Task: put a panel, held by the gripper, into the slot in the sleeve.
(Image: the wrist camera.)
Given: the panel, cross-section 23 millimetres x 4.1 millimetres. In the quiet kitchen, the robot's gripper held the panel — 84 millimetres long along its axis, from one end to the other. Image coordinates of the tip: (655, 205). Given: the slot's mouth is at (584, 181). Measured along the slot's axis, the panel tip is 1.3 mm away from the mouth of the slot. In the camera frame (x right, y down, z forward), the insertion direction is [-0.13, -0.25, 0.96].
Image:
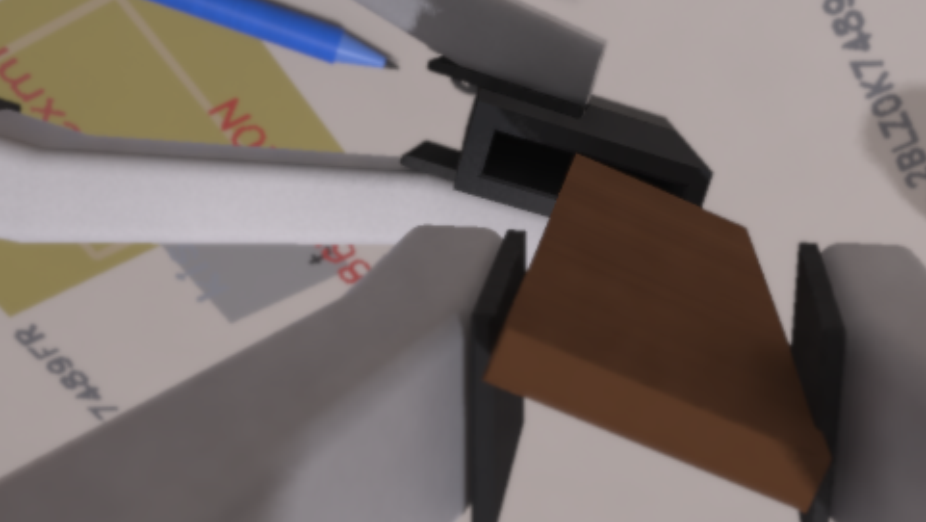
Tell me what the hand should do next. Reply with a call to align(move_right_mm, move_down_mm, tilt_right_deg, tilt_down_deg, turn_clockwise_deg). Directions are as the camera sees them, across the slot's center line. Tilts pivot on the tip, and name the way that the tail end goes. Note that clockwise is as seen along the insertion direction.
align(-8.7, -3.0, 6, 2, -6)
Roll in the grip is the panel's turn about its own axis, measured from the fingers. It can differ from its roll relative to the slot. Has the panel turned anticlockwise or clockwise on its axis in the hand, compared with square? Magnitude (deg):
clockwise, 21°
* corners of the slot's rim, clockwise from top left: (494, 129), (685, 187), (671, 230), (481, 174)
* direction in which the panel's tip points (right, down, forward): [-0.03, -0.23, 0.97]
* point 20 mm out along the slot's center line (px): (594, 212)
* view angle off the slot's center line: 10°
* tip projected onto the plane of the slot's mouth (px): (654, 203)
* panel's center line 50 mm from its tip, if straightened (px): (714, 312)
